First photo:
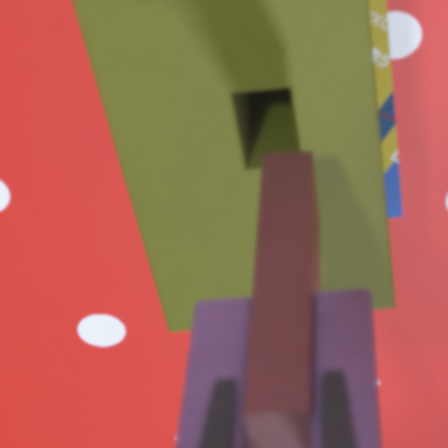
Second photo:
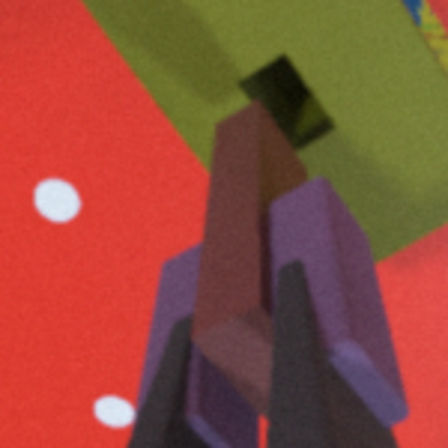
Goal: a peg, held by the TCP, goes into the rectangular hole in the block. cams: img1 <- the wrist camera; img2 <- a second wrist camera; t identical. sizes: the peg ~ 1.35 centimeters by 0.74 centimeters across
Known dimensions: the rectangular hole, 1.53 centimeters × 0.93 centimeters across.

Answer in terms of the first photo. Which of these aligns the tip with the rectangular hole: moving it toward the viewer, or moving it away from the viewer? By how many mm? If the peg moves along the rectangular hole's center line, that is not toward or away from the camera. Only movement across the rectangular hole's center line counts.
0.5 mm toward
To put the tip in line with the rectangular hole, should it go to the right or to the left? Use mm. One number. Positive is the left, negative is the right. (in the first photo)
+3.8
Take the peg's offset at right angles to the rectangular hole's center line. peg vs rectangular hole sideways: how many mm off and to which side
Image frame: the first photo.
3.8 mm, right
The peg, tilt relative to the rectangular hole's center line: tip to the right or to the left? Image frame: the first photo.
Right
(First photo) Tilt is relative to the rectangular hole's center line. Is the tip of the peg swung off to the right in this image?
Yes.
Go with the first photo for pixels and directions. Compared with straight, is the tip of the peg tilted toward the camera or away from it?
The tip is tilted 3° away from the camera.
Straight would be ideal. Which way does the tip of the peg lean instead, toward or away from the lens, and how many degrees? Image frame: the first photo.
Away from the lens, 3°
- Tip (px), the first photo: (291, 188)
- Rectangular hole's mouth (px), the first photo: (267, 130)
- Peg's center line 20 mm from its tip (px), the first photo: (289, 275)
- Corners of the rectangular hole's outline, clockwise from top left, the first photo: (231, 94), (290, 88), (301, 164), (246, 170)
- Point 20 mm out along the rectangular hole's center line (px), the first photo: (266, 210)
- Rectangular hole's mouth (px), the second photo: (287, 105)
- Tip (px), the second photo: (261, 146)
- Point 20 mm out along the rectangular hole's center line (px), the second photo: (285, 154)
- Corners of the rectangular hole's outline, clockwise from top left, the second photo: (237, 83), (284, 53), (335, 127), (289, 155)
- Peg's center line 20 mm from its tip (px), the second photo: (262, 212)
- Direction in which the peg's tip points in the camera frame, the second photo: [-0.02, -0.28, 0.96]
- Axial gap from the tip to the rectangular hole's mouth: 14.2 mm
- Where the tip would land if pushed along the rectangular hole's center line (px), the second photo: (265, 112)
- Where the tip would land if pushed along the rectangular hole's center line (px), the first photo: (291, 133)
